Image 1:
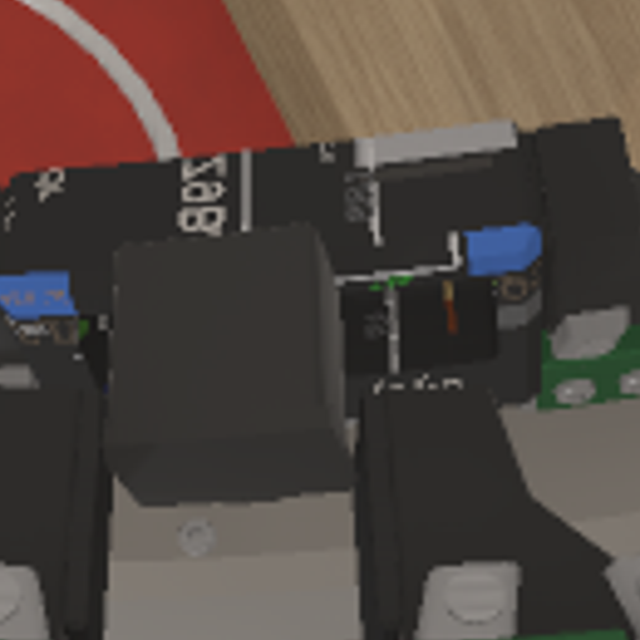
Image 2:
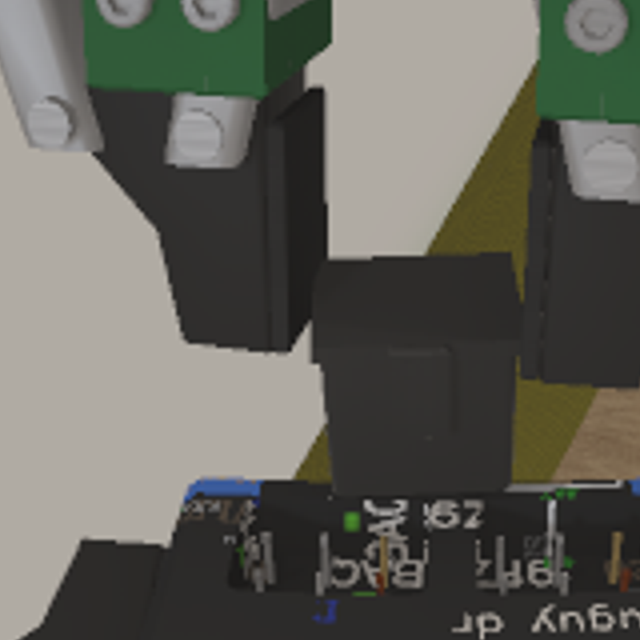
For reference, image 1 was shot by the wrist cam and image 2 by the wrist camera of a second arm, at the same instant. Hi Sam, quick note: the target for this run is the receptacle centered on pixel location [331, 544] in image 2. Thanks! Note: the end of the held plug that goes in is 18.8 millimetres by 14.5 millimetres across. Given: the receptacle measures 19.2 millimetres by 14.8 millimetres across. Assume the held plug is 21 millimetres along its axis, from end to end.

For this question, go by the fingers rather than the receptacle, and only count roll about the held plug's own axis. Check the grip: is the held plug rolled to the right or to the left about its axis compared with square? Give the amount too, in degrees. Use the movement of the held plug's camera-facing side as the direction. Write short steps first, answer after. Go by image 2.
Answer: Across its leading end, its midline runs from x=333, y=452 to x=506, y=445
Square in the fingers, that would run from x=335, y=439 to x=506, y=458
So it's rolled about 13° to the right
So: Right, 13 degrees
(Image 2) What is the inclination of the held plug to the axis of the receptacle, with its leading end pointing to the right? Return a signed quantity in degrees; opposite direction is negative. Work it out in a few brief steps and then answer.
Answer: Leading end at x=419, y=449
20 mm back along its center line: x=416, y=301
If it were straight, that would be at x=418, y=286
The difference has a component of 3.8 px to the left
At about 10.05 px/mm, that's 3.8 / 10.05 = 0.4 mm
Its rear end leans asin(0.4 / 20) = 1° that way, so its leading end points to the right
So: +1
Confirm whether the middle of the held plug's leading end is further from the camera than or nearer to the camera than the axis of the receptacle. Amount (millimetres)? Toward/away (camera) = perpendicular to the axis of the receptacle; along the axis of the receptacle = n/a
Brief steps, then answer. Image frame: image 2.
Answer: Image 2: leading end at x=419, y=449, receptacle at x=331, y=544
Image 1: leading end at x=230, y=272, receptacle at x=173, y=352
Let g be the gap along the axis, d the offset away from image 2's camera, and s the offset to the right in image 2
s ≈ 9.5 mm
In image 2 it looks 9.8 mm out along the axis: 0.77 g + 0.64 d - 0.04 s = 9.8
In image 1 it looks -8.0 mm out along the axis: 0.82 g - 0.55 d - 0.17 s = -8.0
Solving: g = 1.6 mm, d = 14.0 mm
So: Further, 14.0 mm
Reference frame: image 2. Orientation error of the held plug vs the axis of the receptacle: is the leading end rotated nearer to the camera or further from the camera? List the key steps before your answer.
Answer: If it were straight, the held plug would be seen about 55° from end-on
It's seen about 47° from end-on
Its rear end leans 55 - 47 = 8° nearer to the camera, so its leading end points further from the camera
So: Further
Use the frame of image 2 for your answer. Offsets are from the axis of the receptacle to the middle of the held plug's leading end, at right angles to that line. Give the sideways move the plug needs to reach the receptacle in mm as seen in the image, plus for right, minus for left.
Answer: -9.5 mm
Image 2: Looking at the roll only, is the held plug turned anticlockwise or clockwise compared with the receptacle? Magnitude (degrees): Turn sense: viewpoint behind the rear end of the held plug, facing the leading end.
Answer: Anticlockwise, 3 degrees
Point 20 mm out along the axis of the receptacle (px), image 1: x=164, y=518
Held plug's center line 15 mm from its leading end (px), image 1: x=230, y=414
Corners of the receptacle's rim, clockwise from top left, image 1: x=66, y=316, x=253, y=302, x=275, y=384, x=101, y=396
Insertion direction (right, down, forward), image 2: [0.00, 0.95, 0.31]
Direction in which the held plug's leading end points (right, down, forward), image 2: [0.01, 0.90, 0.45]
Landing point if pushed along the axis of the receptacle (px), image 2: x=420, y=461
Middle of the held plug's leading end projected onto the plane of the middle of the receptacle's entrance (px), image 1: x=230, y=259
